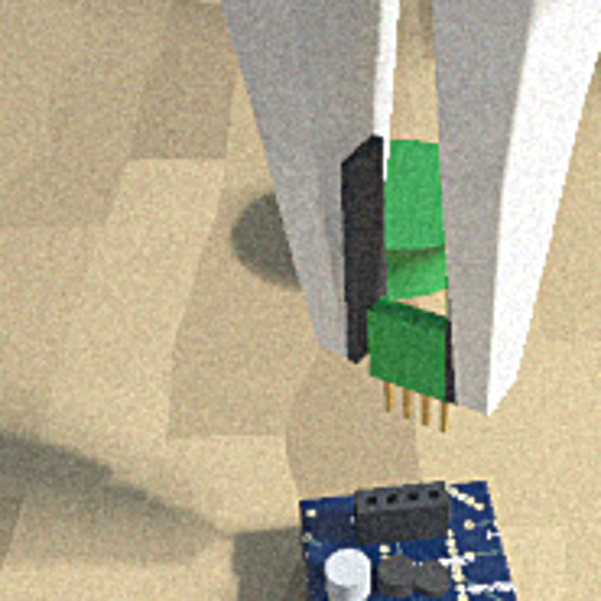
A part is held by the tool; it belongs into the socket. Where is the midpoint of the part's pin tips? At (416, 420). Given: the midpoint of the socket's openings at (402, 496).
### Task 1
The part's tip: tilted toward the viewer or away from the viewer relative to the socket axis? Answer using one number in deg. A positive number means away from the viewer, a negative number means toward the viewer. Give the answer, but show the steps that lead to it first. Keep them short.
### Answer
If it were straight, the part would be seen about 44° from end-on
It's seen about 51° from end-on
Its upper end leans 51 - 44 = 7° away from the viewer, so its tip points toward the viewer
=> -7

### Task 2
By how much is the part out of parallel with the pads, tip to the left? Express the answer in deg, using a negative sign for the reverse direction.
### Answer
-4

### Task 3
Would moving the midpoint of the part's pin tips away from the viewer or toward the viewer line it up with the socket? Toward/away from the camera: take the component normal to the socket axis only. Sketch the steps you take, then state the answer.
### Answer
Tip at (416, 420), socket at (402, 496)
Gap along the axis ≈ 13.4 mm
Pushed straight in, it lands at (414, 475)
Its miss has a component of 21.5 px away from the viewer
Scale that way ≈ 4.53 px/mm
Offset = 21.5 / 4.53 = 4.7 mm
=> Toward

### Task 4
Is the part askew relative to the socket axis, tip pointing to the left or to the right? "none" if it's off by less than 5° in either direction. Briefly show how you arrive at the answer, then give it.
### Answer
Tip at (416, 420)
20 mm back along its center line: (415, 320)
If it were straight, that would be at (418, 330)
The difference has a component of 3.6 px to the left
At about 6.41 px/mm, that's 3.6 / 6.41 = 0.6 mm
Its upper end leans asin(0.6 / 20) = 2° that way, so its tip points to the right
=> none

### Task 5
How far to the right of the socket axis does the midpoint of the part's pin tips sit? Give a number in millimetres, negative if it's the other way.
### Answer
2.0

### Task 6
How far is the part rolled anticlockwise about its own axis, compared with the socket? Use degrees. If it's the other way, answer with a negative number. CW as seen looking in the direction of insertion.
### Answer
-39

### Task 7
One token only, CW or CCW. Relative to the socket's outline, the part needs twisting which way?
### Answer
CCW
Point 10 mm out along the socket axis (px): (402, 455)
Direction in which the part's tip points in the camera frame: [0.01, 0.86, 0.51]
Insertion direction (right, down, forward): [-0.01, 0.79, 0.61]
